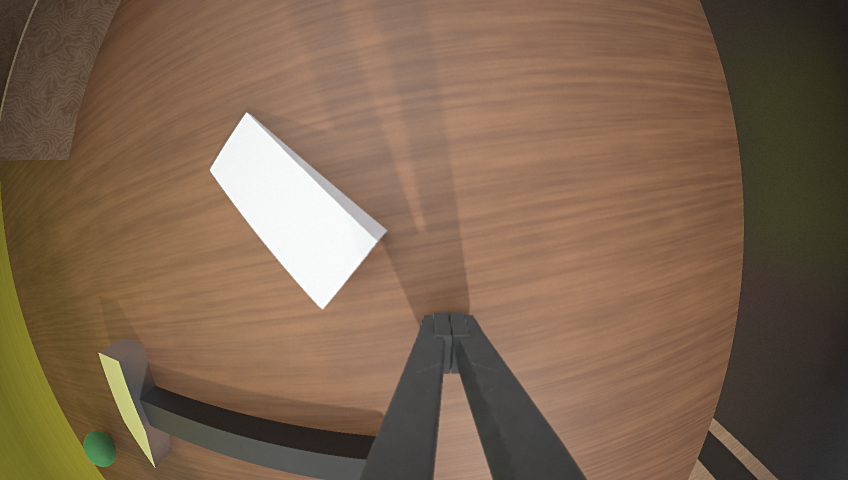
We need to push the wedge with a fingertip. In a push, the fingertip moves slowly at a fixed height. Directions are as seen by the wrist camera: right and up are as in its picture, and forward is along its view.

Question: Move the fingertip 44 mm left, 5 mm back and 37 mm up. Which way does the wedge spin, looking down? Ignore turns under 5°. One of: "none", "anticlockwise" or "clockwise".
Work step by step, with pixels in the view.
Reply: The push goes from [448, 330] to [351, 252].
In the view, it goes mostly left.
The center of mass is at [301, 215]. Projected to the push's height, it's at [305, 214].
The push's line passes through the center of mass.
Pushing left, through the center of mass, slides it with almost no turn.
Answer: none
